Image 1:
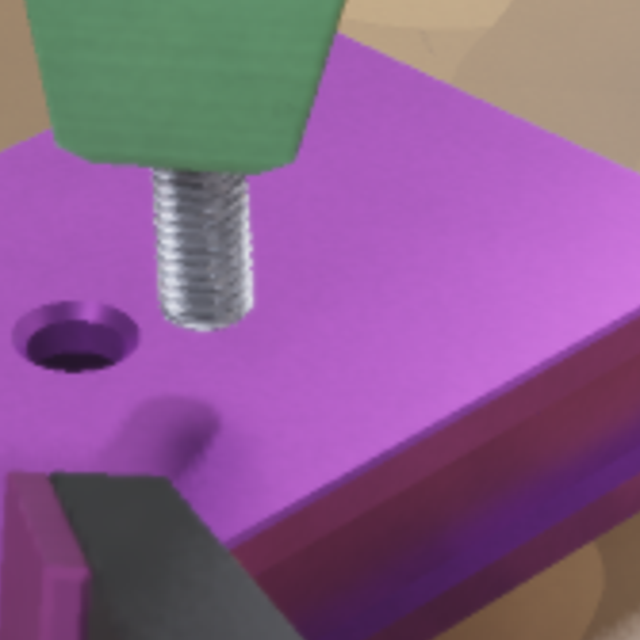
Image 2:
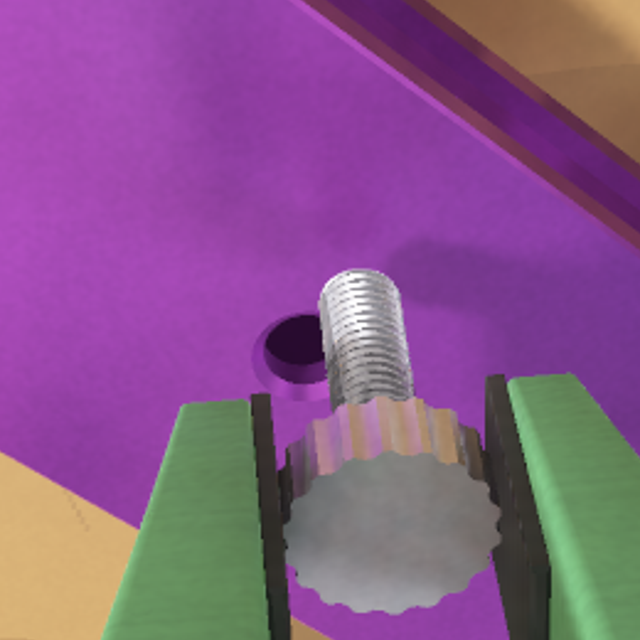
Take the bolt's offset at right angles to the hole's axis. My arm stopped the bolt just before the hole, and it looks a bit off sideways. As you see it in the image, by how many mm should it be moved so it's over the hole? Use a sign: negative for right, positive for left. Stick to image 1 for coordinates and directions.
+8.4 mm
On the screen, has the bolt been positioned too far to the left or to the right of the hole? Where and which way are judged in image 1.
It has been positioned too far to the right.
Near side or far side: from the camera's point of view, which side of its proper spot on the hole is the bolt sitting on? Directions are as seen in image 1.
Near side
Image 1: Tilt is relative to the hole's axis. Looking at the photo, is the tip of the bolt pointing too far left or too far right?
It's pointing too far right.
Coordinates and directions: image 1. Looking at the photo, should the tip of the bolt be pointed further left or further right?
It should be pointed further left.
